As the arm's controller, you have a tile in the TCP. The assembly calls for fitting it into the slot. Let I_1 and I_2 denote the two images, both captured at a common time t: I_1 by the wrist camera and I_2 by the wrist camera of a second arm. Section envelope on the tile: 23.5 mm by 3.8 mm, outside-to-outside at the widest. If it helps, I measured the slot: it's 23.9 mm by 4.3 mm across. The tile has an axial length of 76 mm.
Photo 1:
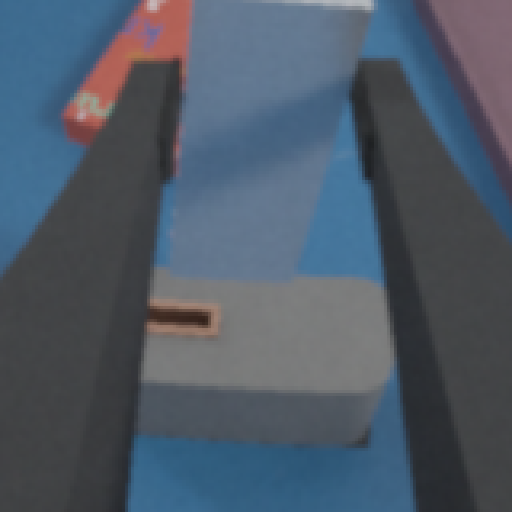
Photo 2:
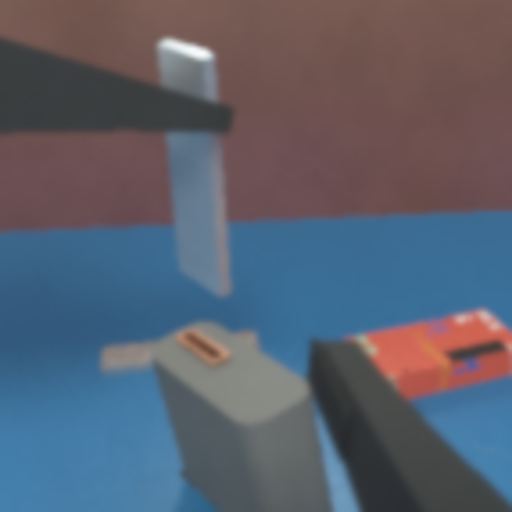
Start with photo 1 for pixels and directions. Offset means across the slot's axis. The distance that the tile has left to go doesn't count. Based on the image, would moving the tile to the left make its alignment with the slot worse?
No
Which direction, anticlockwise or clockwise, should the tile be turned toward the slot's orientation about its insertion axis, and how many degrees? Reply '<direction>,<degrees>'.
clockwise,4
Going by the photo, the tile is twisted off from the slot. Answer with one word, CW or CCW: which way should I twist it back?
CW
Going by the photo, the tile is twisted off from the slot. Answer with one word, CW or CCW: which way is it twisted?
CCW
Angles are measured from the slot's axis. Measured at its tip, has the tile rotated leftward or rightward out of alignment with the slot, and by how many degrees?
Leftward, 8°
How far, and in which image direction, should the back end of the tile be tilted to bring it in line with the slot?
8° to the left
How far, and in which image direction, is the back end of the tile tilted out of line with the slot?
8° to the right
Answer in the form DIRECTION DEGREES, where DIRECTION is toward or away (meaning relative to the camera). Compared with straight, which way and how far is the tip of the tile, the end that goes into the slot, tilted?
toward 4
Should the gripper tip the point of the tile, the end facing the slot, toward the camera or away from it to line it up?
Away from it
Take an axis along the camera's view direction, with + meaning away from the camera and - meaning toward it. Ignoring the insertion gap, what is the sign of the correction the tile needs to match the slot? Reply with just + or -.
+
